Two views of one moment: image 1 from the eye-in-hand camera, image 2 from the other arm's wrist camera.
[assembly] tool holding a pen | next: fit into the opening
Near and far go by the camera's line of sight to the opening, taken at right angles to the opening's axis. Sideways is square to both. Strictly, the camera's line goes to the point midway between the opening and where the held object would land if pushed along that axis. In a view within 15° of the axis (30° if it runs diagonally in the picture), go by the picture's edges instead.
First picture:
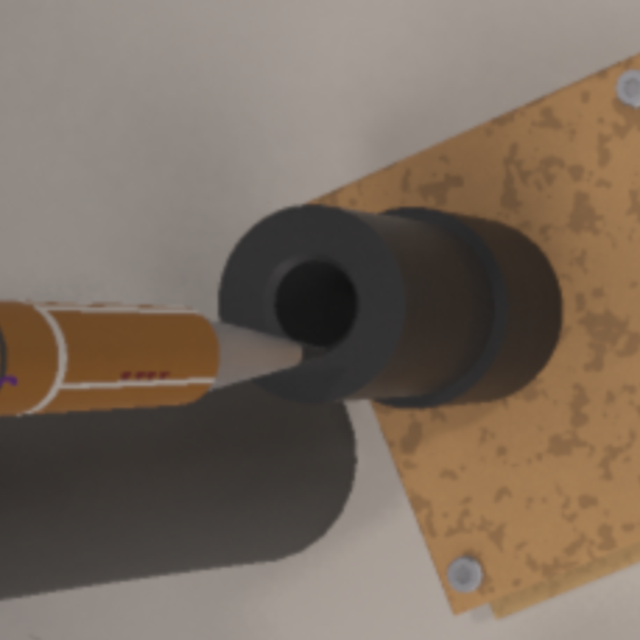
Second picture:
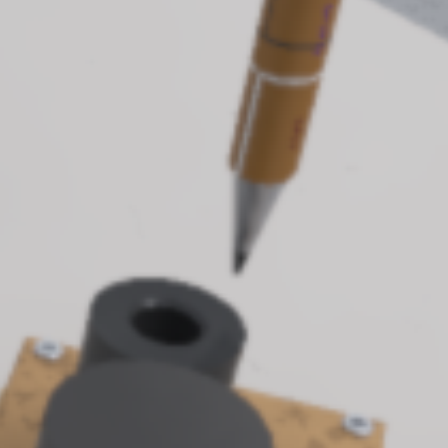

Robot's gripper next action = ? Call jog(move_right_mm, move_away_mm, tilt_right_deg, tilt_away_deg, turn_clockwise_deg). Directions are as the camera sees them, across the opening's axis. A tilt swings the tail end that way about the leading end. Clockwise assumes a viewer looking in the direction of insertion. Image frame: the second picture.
jog(-8.3, -4.6, 2, 5, 0)
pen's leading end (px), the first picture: [323, 352]
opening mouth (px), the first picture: [310, 303]
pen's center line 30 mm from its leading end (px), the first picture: [90, 356]
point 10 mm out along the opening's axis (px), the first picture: [254, 301]
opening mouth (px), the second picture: [167, 321]
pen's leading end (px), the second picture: [236, 274]
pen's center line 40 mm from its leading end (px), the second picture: [291, 46]
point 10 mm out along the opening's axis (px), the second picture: [180, 269]
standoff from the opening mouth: 8 mm
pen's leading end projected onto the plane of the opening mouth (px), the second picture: [223, 318]
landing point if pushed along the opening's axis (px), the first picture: [366, 352]
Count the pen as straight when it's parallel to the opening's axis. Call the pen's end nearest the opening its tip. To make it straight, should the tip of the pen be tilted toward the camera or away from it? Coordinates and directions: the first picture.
The tip should be tilted 5° away from the camera.
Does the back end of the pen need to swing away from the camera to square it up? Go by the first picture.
No
